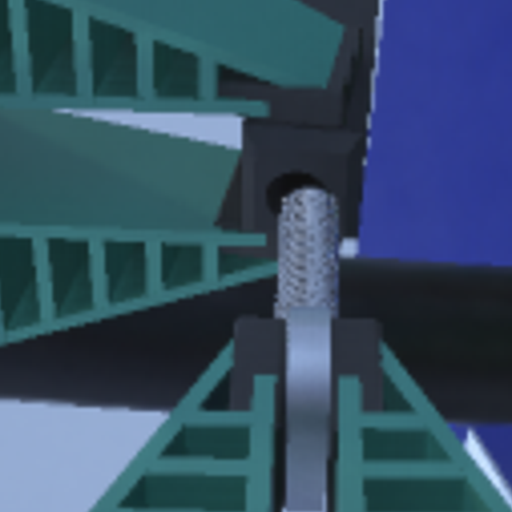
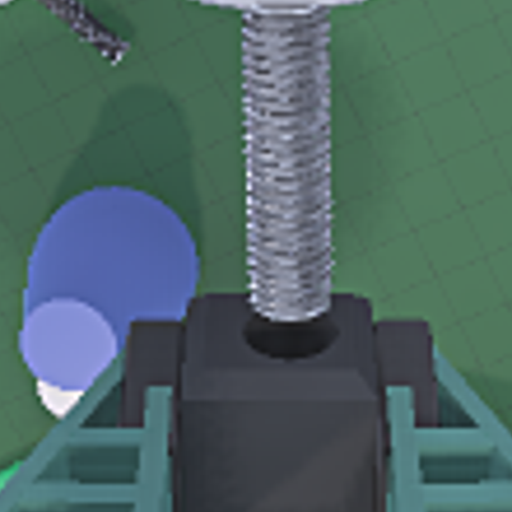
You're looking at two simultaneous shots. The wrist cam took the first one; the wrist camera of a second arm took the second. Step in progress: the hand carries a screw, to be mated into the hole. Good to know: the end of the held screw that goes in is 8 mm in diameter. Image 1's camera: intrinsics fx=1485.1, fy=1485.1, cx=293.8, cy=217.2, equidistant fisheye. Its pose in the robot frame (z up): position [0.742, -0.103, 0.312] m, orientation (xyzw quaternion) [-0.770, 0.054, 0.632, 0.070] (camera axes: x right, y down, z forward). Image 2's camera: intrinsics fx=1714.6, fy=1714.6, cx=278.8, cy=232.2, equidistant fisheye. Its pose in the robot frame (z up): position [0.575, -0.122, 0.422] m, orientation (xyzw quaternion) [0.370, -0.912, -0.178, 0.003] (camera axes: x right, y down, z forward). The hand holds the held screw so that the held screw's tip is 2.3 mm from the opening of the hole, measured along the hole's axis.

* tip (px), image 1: (309, 209)
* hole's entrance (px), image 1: (297, 198)
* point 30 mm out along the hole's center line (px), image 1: (275, 343)
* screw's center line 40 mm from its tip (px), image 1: (306, 412)
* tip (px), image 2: (291, 301)
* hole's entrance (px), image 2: (289, 332)
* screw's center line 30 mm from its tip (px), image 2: (285, 6)
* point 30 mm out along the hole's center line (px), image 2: (290, 48)
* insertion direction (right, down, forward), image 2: [0.00, 0.85, 0.53]
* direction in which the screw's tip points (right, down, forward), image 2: [0.02, 0.88, 0.47]
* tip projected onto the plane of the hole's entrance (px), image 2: (291, 320)
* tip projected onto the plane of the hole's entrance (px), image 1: (311, 200)
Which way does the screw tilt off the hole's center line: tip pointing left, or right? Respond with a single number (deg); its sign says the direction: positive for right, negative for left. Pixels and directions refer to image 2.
1
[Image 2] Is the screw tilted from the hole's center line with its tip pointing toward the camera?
yes
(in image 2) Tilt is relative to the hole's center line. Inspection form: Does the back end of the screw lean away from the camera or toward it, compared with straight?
The back end leans 4° away from the camera.
